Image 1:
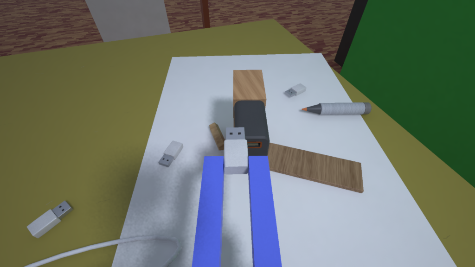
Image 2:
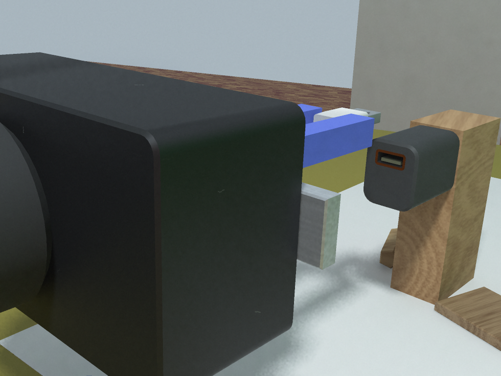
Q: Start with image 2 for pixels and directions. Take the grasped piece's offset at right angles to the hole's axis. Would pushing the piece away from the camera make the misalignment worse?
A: Yes
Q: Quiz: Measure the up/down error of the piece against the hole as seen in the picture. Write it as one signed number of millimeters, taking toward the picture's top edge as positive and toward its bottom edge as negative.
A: +21.3 mm
